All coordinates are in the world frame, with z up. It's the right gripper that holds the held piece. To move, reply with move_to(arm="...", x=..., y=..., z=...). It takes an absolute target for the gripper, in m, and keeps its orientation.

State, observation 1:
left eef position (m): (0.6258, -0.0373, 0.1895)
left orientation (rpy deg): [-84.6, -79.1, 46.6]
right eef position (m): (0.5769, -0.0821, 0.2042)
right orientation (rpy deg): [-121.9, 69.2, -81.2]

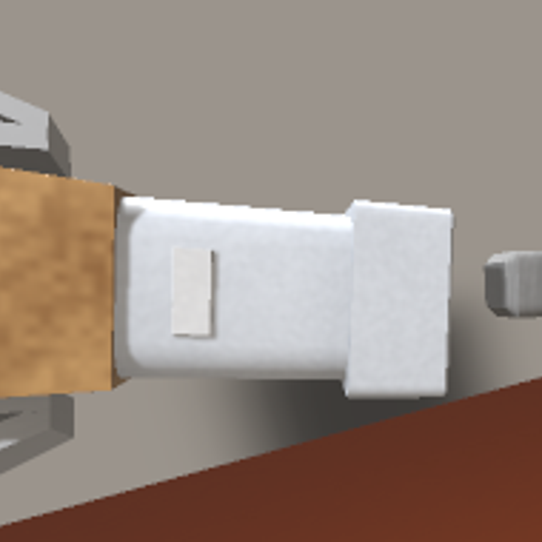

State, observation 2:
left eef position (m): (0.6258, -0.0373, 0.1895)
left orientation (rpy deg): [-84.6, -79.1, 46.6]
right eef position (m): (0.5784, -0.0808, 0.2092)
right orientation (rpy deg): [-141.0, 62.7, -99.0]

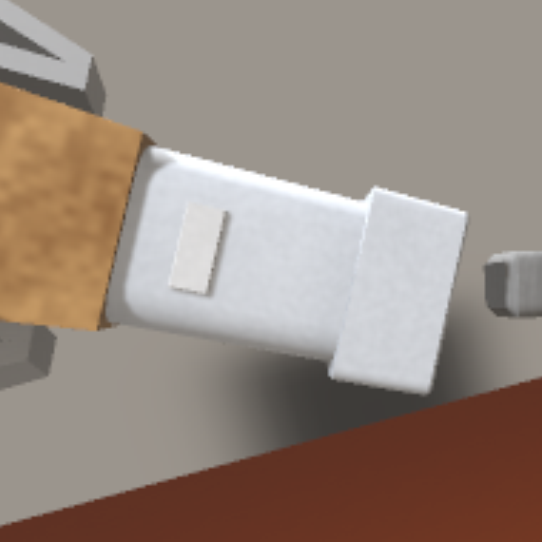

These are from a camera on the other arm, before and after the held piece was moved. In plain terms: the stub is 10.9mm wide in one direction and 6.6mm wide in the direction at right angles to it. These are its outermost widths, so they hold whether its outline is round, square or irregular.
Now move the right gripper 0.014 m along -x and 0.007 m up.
move_to(arm="right", x=0.5644, y=-0.0808, z=0.2162)
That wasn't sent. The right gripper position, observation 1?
(0.5769, -0.0821, 0.2042)
